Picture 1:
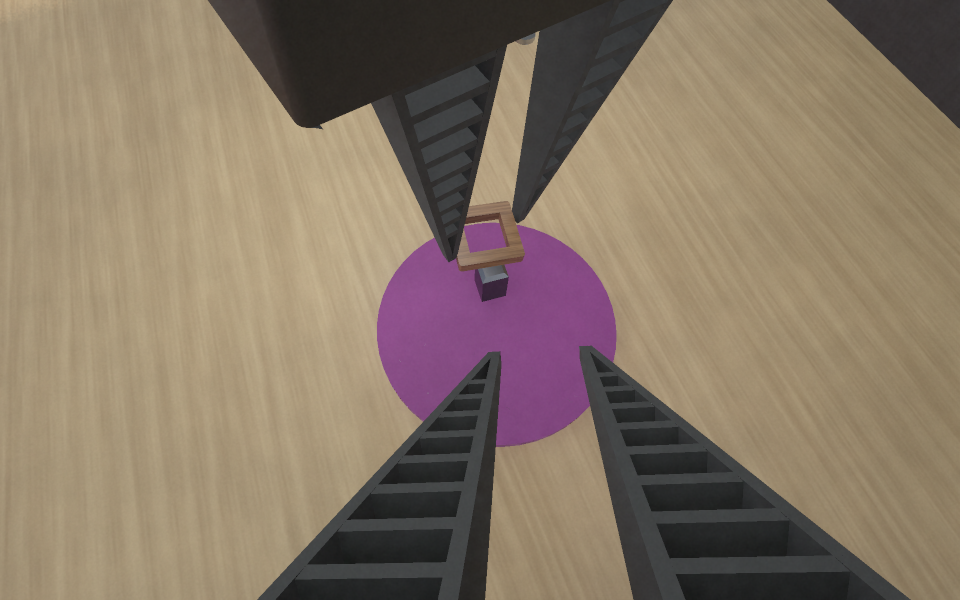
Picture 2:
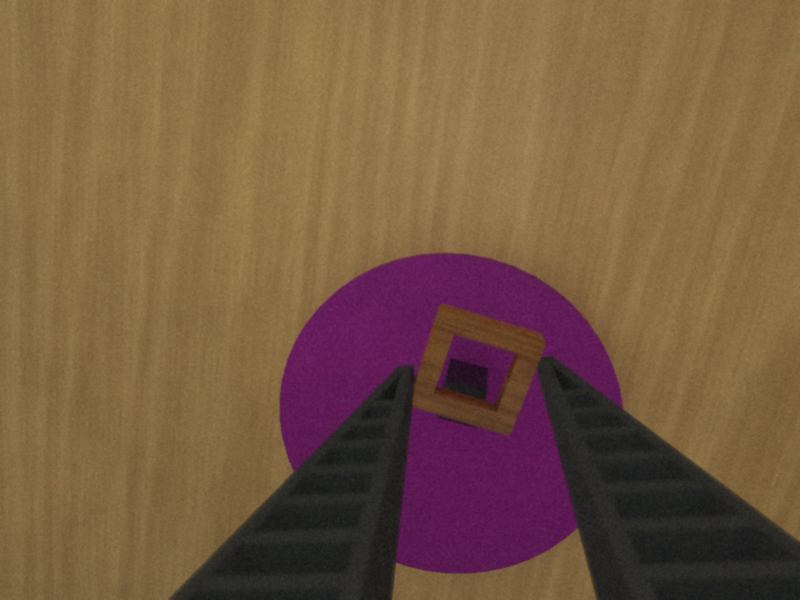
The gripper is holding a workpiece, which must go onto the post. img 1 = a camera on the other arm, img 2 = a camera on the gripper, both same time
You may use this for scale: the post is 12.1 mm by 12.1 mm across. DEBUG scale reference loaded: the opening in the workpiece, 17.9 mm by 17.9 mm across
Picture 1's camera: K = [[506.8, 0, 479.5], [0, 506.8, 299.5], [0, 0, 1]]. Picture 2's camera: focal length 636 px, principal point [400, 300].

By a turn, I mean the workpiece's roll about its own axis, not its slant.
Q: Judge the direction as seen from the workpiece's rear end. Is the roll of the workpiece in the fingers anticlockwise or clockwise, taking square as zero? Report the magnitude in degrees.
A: 22 degrees clockwise
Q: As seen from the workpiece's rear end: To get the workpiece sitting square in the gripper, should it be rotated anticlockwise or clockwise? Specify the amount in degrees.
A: 22 degrees anticlockwise
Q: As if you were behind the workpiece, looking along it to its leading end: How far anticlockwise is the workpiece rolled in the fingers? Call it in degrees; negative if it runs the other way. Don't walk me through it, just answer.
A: -22
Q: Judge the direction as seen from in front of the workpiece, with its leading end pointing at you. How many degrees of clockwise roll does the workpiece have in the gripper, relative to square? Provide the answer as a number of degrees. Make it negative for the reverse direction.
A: -22
